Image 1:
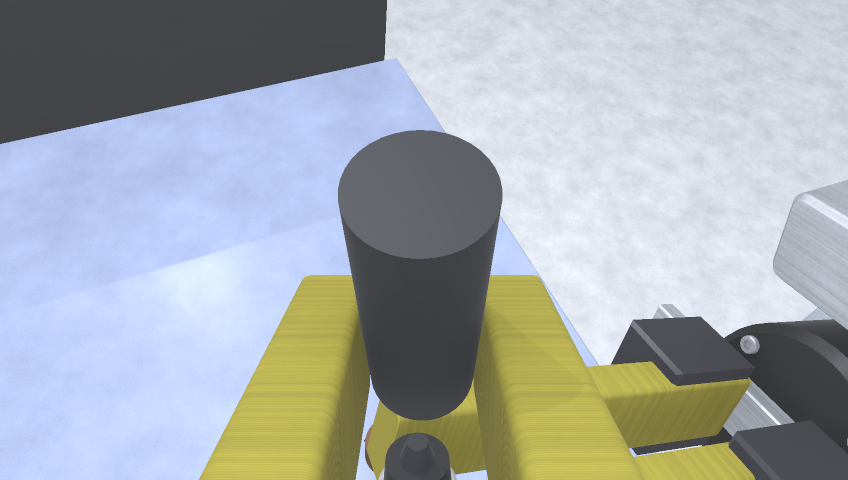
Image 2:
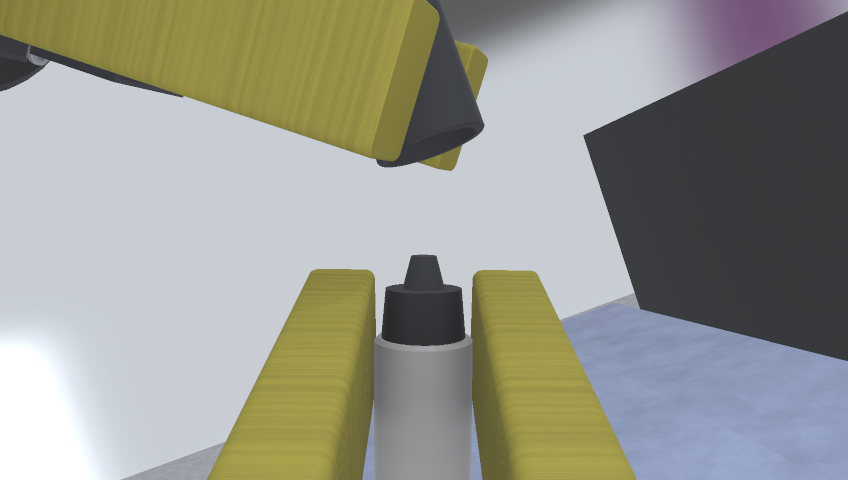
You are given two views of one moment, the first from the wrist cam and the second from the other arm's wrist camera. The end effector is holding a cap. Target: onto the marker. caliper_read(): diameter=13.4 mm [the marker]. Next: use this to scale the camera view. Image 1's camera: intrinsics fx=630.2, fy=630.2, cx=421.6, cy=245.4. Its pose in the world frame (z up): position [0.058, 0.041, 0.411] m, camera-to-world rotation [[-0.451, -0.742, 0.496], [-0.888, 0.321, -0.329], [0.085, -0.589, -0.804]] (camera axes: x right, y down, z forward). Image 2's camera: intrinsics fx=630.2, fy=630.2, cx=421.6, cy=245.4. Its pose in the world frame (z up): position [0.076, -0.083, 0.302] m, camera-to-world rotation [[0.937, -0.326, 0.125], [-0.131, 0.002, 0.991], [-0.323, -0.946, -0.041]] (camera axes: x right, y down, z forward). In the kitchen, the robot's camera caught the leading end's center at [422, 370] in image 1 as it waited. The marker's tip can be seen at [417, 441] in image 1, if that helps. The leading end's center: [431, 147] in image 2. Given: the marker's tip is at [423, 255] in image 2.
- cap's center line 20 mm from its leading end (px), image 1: [421, 315]
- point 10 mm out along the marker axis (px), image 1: [417, 404]
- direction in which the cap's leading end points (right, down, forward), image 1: [0.00, 0.56, 0.83]
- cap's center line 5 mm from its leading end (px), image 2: [420, 116]
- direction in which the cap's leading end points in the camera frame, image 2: [0.33, 0.94, -0.06]
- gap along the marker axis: 17 mm
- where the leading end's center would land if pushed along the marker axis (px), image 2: [430, 256]
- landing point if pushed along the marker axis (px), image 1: [422, 434]
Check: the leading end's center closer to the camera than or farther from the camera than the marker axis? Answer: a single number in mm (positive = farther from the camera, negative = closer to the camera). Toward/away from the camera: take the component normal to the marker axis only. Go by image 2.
-1
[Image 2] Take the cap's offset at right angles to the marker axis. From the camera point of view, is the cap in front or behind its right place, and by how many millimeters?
In front, 1 mm
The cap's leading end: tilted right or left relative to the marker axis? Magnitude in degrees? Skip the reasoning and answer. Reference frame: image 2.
20 degrees right
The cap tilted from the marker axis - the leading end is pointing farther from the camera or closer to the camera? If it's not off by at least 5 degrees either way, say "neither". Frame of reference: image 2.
closer
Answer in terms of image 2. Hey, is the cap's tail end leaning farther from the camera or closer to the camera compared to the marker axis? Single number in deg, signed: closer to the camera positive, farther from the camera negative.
-7
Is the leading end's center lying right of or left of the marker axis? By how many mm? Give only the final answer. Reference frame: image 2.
1 mm right
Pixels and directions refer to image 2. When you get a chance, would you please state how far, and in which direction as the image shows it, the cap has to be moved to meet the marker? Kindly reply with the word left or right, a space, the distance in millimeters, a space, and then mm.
left 1 mm
